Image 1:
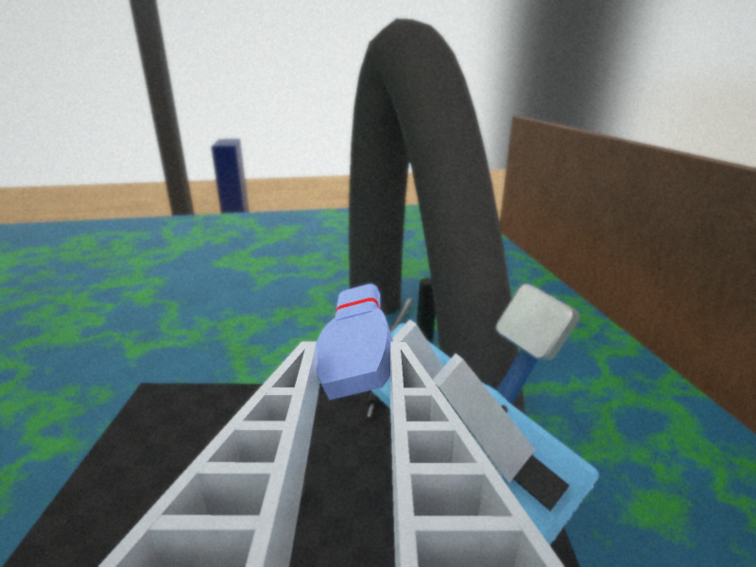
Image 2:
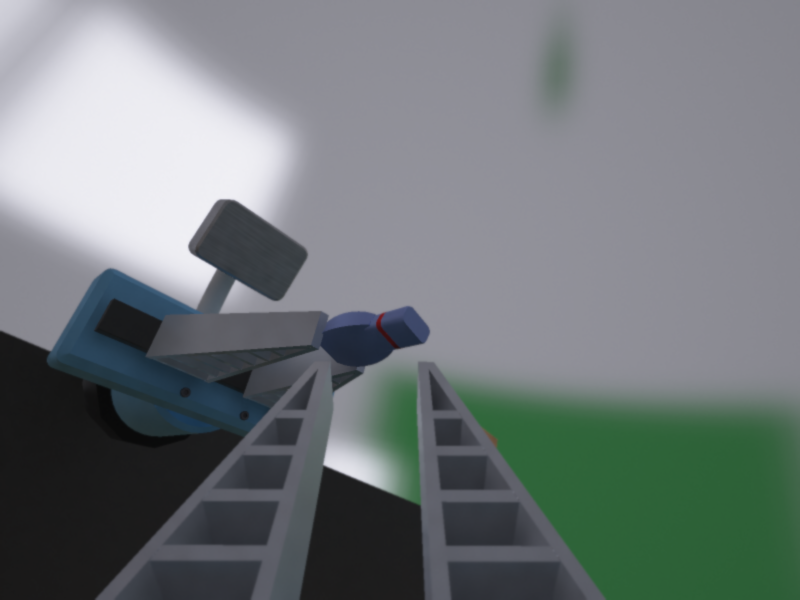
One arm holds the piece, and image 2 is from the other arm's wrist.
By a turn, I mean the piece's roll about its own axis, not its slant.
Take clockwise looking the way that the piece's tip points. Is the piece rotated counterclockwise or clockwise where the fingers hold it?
Counterclockwise
